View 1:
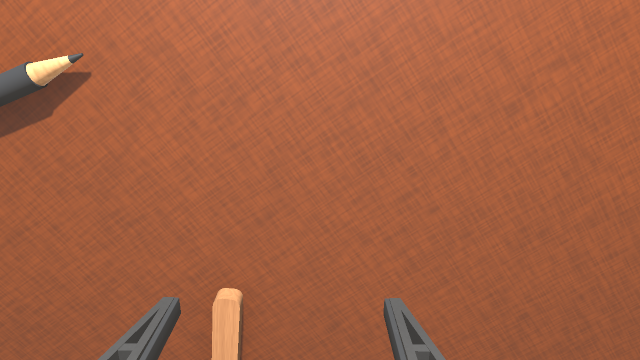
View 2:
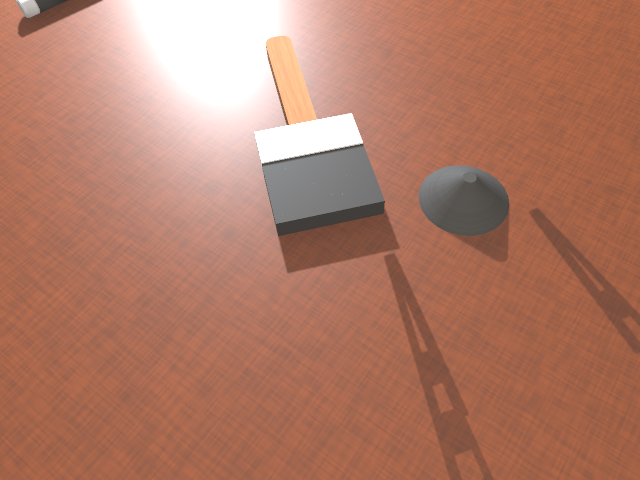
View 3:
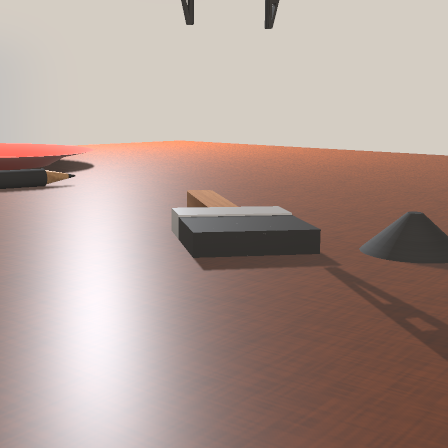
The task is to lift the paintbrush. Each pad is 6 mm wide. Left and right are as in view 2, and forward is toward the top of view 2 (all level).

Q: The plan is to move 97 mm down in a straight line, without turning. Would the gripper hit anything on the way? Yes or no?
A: No
